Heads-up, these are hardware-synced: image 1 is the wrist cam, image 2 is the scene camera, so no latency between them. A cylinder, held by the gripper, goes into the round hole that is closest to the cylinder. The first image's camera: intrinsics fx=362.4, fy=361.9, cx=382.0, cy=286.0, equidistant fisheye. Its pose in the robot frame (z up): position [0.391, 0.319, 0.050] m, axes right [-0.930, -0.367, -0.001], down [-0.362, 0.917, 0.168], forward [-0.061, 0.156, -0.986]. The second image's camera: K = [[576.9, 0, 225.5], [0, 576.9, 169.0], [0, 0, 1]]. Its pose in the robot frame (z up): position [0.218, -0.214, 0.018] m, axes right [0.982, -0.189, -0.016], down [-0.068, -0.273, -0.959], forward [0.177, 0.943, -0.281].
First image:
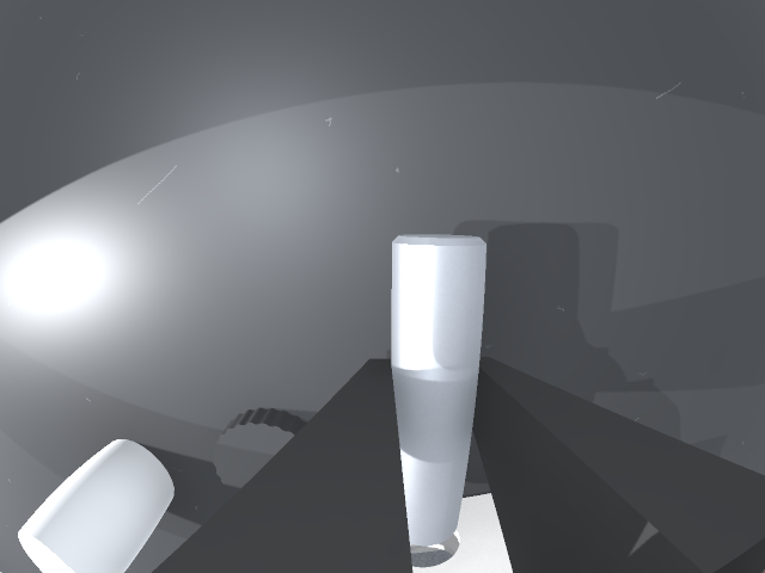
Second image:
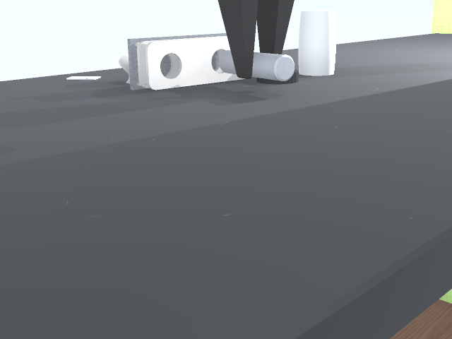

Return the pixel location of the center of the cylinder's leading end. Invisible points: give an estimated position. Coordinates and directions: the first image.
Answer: (423, 523)
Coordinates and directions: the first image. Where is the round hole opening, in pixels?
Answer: (424, 541)
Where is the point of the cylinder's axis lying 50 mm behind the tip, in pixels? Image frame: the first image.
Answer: (432, 412)
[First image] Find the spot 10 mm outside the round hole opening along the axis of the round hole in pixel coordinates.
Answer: (423, 525)
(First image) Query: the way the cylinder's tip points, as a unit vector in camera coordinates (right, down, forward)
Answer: [0.00, 0.98, 0.18]
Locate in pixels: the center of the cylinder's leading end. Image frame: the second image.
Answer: (227, 61)
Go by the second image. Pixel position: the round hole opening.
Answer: (221, 61)
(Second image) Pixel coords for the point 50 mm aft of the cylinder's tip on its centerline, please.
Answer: (254, 64)
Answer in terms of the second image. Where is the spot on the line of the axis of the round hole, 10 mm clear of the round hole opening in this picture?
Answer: (226, 62)
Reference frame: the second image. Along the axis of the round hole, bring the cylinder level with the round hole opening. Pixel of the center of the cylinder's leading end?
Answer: (221, 60)
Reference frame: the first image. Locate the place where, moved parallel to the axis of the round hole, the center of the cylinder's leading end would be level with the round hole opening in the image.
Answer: (424, 542)
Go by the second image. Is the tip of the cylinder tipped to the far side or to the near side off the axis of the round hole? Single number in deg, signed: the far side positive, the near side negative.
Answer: 6
